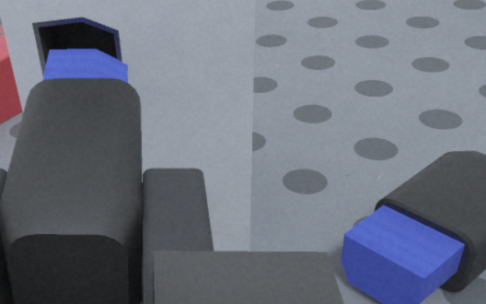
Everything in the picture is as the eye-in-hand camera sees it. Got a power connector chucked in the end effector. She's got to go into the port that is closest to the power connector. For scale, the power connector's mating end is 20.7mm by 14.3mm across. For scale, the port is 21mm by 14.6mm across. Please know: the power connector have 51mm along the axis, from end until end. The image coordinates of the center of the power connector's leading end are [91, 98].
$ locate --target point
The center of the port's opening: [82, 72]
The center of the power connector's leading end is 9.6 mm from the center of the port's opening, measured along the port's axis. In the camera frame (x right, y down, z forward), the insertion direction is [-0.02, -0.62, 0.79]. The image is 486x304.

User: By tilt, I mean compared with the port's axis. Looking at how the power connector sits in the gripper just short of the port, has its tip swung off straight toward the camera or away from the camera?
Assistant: Its tip has swung 2° toward the camera.
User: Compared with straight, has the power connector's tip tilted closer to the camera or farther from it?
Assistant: Closer to the camera.
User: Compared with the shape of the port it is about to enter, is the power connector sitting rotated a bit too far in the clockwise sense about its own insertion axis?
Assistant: Yes
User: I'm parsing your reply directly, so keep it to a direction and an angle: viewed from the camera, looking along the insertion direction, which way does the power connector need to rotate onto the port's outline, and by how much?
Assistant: counterclockwise 6°
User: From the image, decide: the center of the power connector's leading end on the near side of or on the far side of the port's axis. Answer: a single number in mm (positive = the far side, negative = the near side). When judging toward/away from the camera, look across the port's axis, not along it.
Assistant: 1
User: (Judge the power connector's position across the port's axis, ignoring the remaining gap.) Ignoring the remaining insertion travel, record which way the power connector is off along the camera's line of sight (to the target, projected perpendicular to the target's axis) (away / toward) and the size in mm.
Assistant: Away, 1 mm
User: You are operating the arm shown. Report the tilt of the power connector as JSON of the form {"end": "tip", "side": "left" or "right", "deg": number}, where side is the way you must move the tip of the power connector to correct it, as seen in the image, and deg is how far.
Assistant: {"end": "tip", "side": "left", "deg": 2}
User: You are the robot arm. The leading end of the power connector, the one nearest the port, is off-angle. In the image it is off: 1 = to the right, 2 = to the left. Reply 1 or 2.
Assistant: 1
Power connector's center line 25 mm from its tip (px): [82, 175]
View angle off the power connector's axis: 30°
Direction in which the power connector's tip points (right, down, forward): [0.02, -0.64, 0.77]
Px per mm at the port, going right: 4.9
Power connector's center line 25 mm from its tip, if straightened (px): [88, 171]
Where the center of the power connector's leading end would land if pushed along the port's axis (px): [91, 76]
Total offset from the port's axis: 2 mm
